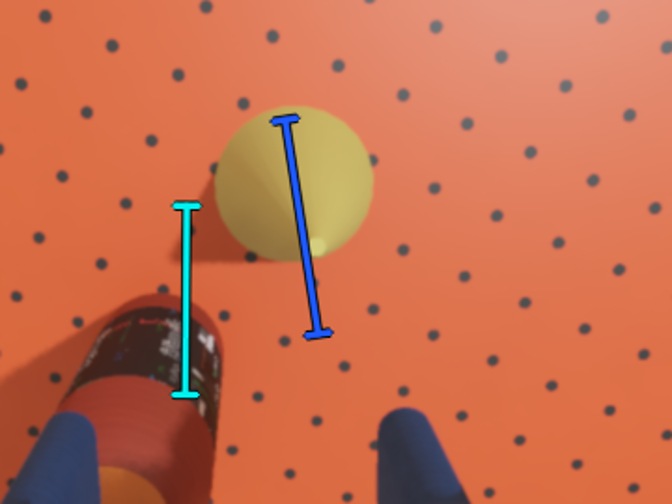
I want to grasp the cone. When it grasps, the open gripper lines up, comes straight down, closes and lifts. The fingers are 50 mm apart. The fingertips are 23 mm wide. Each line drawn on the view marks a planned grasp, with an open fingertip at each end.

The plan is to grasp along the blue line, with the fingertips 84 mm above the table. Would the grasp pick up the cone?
Yes.
